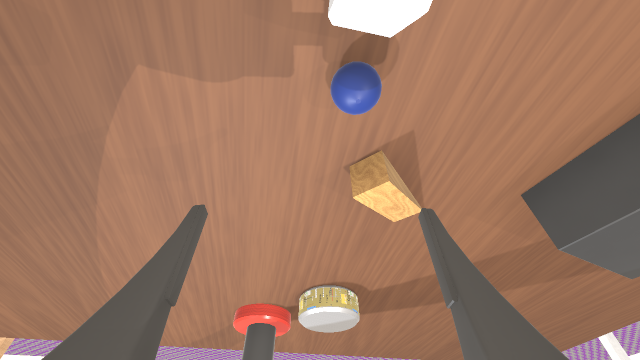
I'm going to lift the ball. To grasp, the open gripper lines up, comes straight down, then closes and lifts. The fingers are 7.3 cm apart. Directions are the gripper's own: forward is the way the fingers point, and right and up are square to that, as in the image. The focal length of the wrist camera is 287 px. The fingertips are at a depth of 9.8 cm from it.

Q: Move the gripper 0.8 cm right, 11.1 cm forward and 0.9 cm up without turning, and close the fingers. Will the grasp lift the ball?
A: No

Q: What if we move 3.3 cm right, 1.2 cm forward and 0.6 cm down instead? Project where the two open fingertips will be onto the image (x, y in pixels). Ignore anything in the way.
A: [305, 197] and [492, 200]

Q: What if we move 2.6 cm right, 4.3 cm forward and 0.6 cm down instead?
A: [292, 147] and [447, 150]

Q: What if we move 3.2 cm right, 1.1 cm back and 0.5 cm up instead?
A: [300, 226] and [537, 230]

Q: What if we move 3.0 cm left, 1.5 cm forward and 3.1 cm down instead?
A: [166, 226] and [328, 229]
